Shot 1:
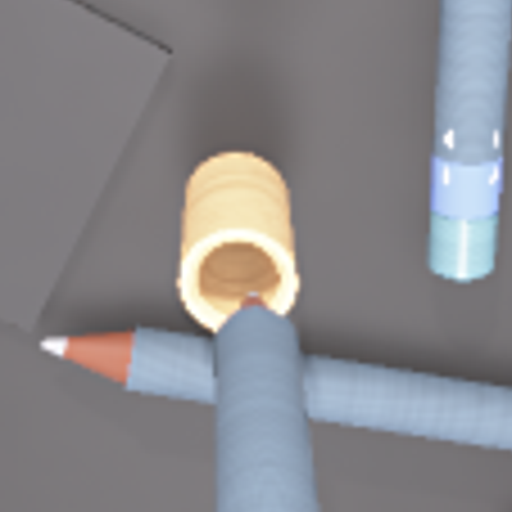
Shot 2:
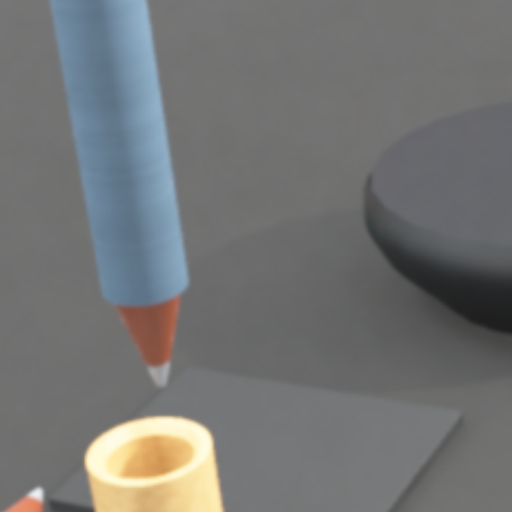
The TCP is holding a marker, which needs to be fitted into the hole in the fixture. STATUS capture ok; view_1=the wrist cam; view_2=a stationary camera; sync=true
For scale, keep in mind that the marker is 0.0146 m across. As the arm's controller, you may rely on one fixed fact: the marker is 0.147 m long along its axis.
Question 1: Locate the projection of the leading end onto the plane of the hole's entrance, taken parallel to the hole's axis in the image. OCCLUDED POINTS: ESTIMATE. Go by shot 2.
(173,455)

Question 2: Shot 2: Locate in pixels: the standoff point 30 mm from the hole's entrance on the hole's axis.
(123,303)

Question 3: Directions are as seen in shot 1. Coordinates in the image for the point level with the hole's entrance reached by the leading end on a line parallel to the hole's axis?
(251,261)

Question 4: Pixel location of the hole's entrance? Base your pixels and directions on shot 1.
(238,282)

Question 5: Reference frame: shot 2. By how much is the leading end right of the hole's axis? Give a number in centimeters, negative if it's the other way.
0.41

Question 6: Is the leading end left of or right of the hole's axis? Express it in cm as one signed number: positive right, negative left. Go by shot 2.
0.41

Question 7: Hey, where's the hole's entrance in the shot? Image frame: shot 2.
(149,450)

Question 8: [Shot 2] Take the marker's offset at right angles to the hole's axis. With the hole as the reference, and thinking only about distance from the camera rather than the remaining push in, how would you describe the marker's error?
Closer to the camera than the target

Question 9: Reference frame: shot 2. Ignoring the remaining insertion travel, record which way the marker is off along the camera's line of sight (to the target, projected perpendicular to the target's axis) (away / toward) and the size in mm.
Toward, 3.2 mm

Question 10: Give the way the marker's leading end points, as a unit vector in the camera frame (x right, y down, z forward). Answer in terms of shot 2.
[0.07, 0.87, 0.48]

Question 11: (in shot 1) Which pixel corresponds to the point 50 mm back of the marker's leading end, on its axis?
(262,435)

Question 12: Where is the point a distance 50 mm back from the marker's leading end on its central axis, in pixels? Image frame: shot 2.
(117,118)

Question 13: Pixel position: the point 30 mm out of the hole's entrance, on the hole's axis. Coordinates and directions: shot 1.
(239,355)

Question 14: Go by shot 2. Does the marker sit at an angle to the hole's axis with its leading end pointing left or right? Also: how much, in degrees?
0°

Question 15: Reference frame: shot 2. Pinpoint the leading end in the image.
(161,384)

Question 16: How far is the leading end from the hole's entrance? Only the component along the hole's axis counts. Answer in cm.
1.48 cm

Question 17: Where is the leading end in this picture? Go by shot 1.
(252,295)

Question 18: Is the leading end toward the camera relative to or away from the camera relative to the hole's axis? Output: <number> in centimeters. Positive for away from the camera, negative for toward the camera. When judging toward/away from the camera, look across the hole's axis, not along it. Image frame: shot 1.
-0.45

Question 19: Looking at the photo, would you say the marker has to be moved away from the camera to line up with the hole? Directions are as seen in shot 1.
Yes

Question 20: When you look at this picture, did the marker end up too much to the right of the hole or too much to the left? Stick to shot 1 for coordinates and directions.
right

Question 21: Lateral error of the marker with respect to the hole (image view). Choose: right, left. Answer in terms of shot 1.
Right
